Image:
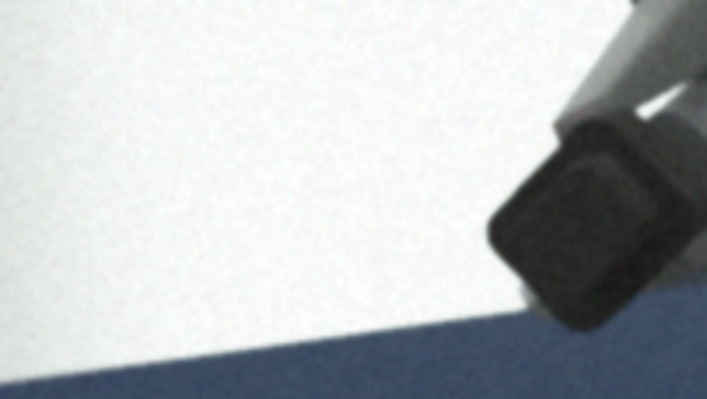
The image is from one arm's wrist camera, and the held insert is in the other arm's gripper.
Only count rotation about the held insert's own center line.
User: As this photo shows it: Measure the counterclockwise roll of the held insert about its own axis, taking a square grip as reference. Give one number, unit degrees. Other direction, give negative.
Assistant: 18
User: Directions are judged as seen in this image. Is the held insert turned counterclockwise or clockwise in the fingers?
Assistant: Counterclockwise
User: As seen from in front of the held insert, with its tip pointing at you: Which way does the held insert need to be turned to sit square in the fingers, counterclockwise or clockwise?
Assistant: Clockwise
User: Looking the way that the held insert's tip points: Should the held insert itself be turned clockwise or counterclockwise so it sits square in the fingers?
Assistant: Counterclockwise
